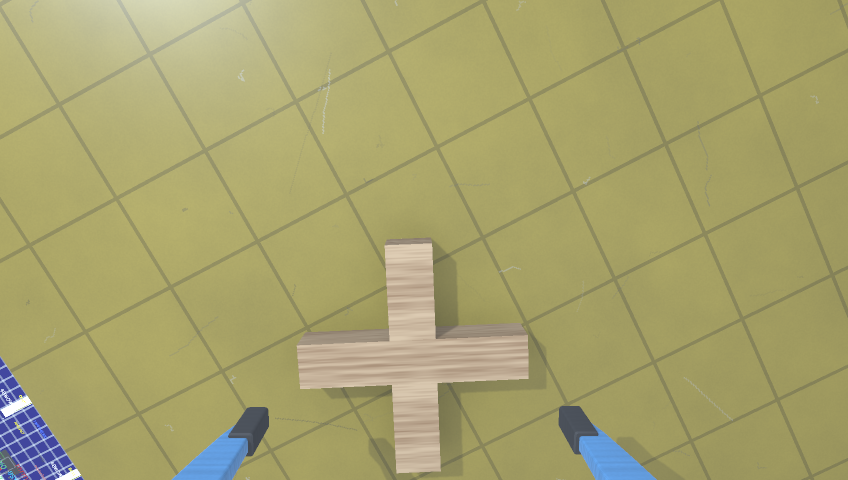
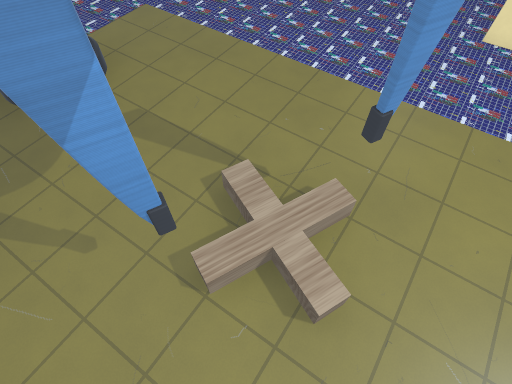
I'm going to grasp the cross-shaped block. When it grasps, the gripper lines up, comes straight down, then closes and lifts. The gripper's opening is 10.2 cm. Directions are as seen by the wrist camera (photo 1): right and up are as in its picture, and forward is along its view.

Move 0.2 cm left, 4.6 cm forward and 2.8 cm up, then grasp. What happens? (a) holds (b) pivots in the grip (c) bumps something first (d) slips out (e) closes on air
a

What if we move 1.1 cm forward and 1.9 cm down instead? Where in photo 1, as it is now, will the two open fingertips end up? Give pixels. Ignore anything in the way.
(278, 458) and (550, 456)

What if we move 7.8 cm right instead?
(491, 417) and (778, 415)
